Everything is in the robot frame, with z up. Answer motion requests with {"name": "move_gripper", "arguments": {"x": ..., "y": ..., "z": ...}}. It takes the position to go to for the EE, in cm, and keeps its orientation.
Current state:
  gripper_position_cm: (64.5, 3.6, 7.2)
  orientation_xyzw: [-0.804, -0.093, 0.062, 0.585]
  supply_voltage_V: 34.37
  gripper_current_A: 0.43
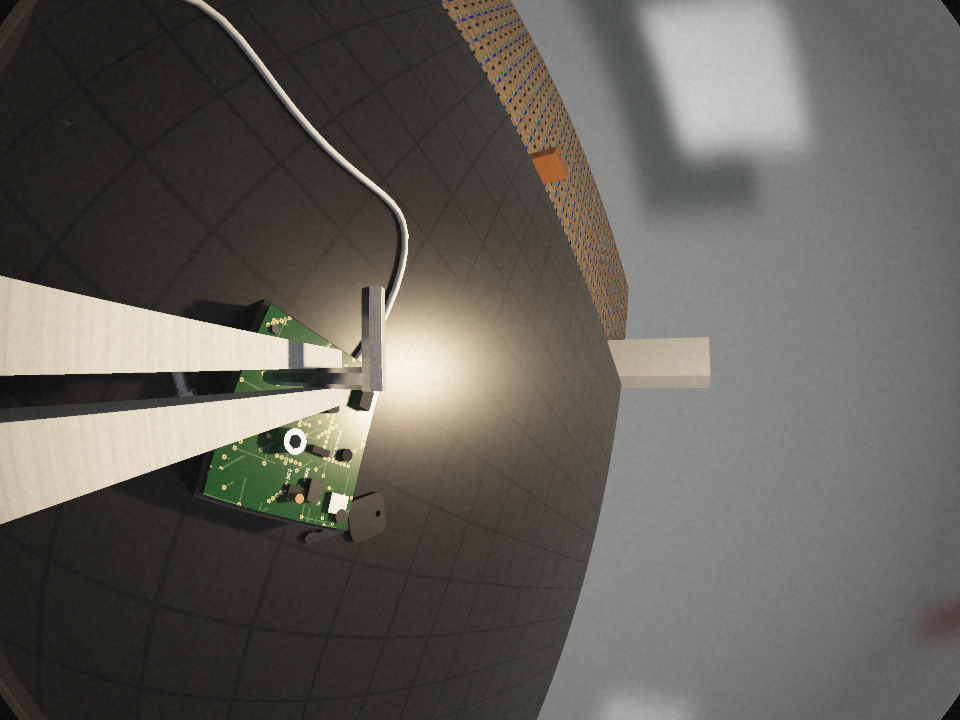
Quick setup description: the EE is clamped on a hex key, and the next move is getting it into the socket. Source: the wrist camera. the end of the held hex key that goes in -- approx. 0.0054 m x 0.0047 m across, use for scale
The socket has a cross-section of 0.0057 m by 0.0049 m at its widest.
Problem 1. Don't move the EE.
{"name": "move_gripper", "arguments": {"x": 64.5, "y": 3.6, "z": 7.2}}
